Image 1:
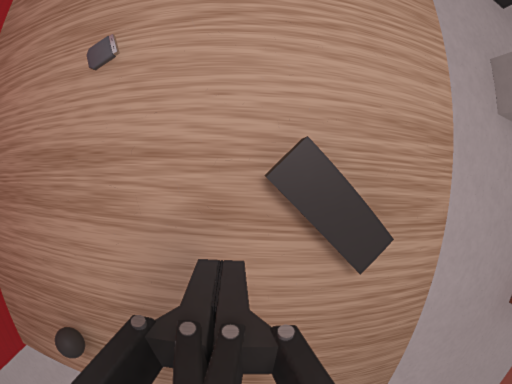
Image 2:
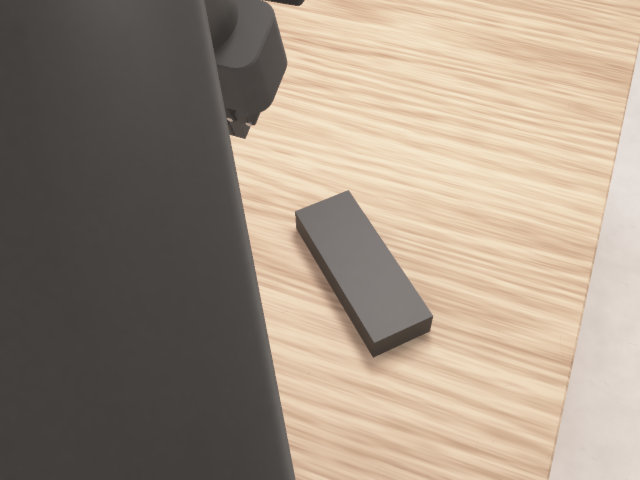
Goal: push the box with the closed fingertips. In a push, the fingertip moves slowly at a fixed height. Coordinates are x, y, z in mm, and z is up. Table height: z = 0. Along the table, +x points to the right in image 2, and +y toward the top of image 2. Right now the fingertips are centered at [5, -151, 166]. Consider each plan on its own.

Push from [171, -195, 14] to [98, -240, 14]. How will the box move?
It slides, and turns clockwise by about 40° (seen from above).

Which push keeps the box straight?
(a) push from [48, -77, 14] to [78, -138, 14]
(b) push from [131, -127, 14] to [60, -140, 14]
(a)

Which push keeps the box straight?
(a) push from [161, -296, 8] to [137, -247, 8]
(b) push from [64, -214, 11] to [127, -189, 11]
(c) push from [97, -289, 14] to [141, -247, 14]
(a)

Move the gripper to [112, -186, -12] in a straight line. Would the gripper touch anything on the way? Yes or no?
Yes
